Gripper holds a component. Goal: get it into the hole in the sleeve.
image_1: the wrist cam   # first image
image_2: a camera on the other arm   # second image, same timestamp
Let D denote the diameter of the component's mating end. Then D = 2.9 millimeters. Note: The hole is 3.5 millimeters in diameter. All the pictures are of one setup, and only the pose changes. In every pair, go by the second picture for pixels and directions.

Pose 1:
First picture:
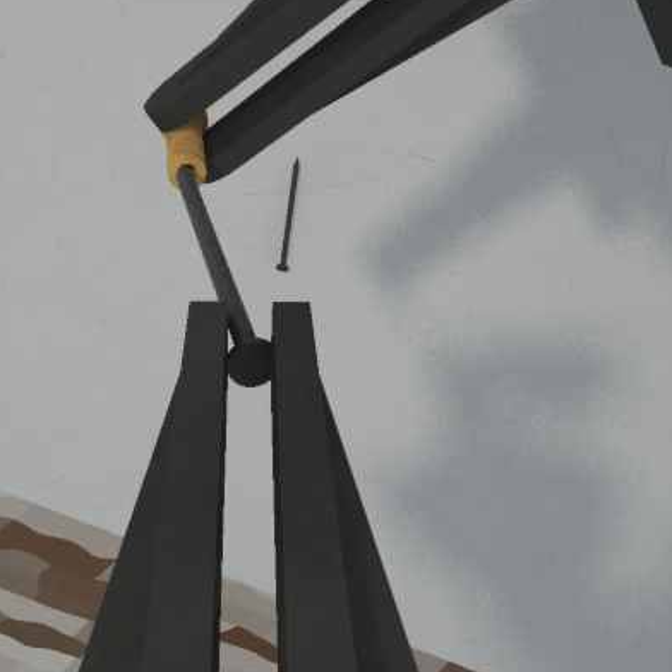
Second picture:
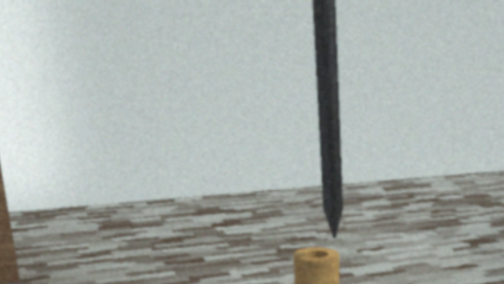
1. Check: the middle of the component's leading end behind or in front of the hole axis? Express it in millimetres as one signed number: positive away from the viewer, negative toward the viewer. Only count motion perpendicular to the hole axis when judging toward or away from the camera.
0
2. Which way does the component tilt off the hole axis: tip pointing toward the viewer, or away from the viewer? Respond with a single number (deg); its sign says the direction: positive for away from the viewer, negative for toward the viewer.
6
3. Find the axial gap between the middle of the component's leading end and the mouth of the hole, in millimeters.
3 mm

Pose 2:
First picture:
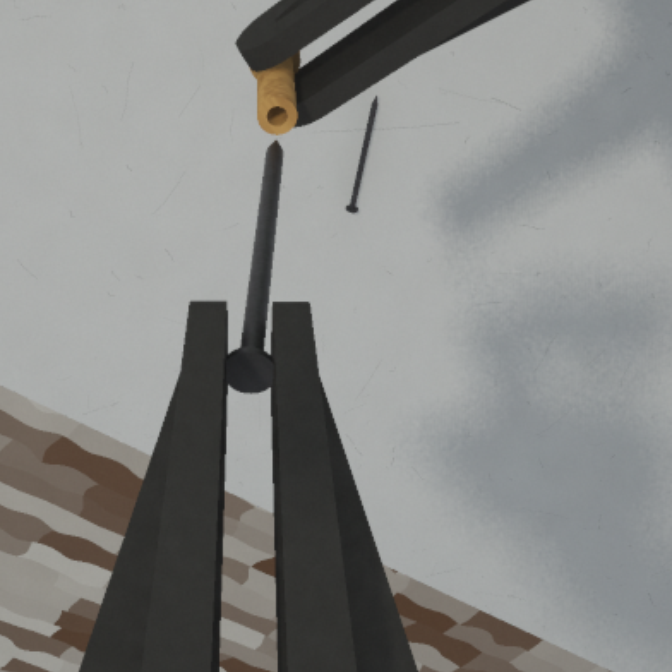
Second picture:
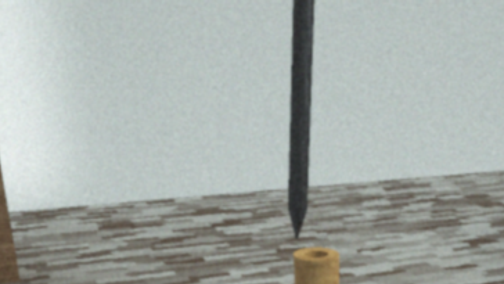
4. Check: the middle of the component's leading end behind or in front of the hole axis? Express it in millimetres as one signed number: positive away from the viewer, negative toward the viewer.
2
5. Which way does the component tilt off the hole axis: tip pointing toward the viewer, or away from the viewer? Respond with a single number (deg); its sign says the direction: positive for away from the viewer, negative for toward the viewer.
-4
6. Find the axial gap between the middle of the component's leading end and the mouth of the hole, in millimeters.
2 mm

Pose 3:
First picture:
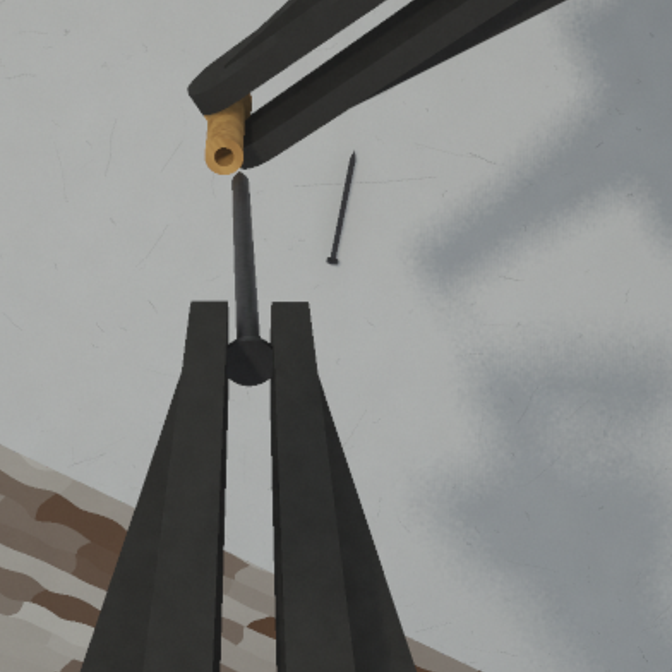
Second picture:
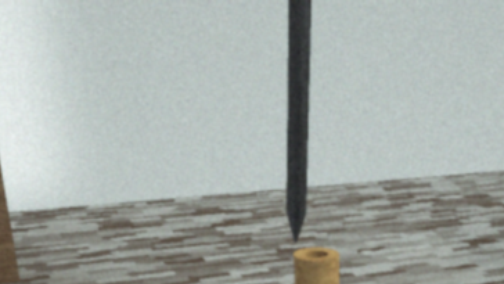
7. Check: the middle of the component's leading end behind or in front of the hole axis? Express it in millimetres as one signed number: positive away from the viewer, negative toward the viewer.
-1
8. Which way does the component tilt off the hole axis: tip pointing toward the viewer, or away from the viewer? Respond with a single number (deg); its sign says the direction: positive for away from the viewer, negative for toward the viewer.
3
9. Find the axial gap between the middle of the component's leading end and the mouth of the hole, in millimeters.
2 mm

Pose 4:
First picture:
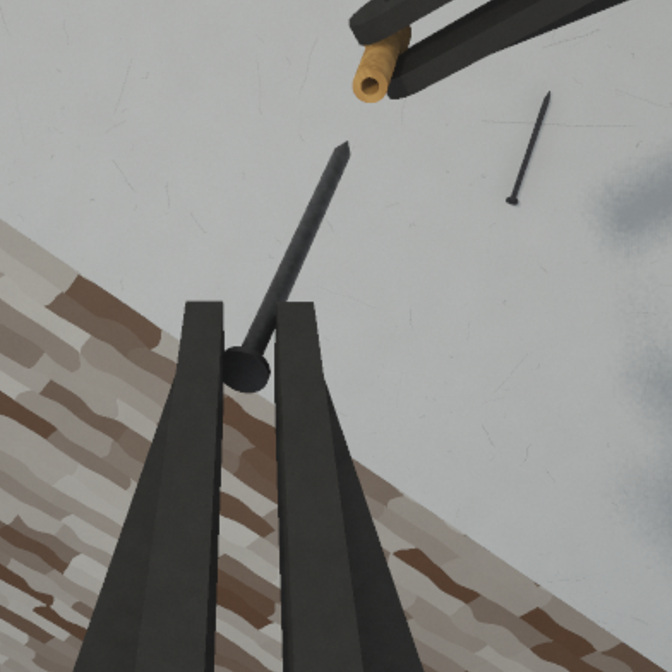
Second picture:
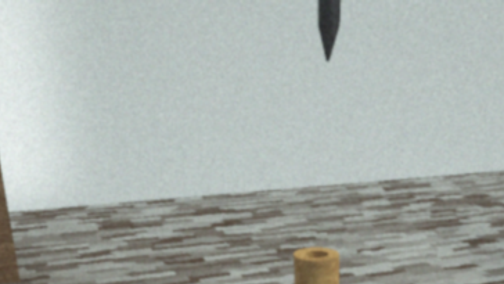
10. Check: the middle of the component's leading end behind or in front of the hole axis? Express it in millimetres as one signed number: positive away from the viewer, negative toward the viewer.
-1
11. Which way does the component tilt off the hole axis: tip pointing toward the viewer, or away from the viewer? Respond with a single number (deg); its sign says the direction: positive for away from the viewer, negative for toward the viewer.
-2
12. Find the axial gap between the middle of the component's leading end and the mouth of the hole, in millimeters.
26 mm

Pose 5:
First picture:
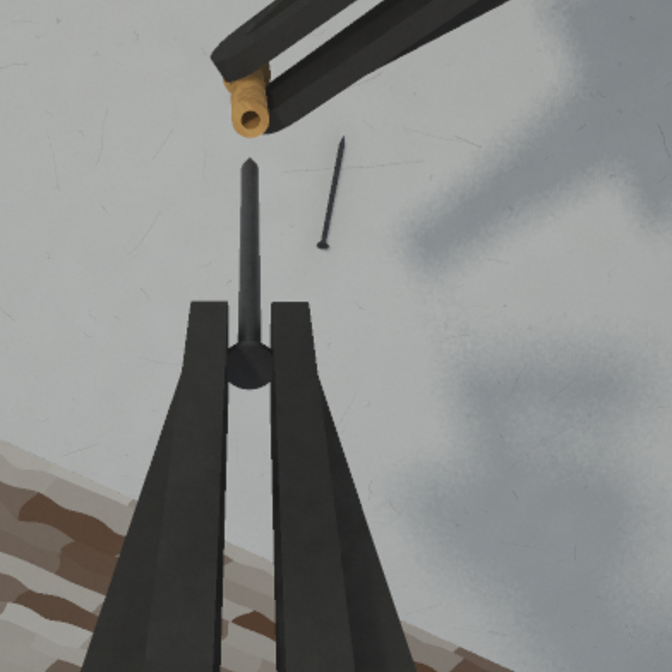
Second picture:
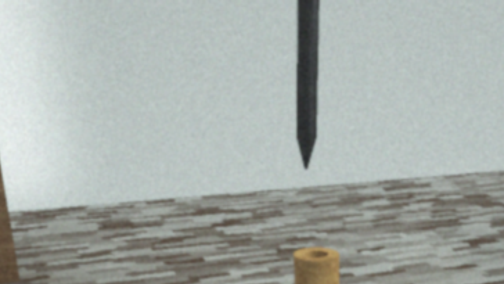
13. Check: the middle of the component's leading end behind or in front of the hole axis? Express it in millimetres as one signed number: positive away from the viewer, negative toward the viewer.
2
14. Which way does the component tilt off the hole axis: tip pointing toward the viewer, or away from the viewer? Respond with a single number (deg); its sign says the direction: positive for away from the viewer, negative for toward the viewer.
-2
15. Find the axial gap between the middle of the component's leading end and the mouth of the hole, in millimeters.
12 mm

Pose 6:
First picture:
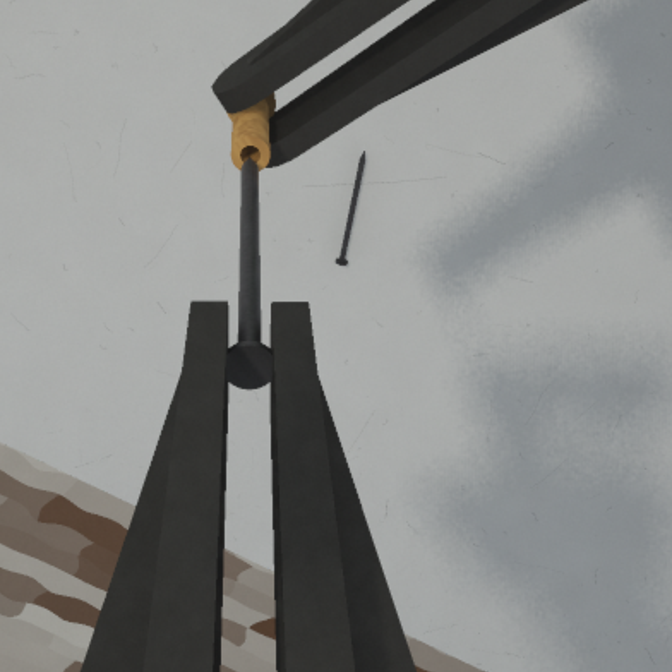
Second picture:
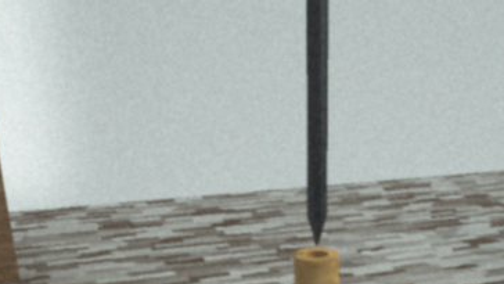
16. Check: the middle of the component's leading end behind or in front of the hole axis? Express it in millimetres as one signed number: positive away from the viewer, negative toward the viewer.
0
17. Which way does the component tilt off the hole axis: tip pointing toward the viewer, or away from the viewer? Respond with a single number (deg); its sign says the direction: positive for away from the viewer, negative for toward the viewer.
0
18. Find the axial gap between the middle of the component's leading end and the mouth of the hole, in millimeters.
1 mm
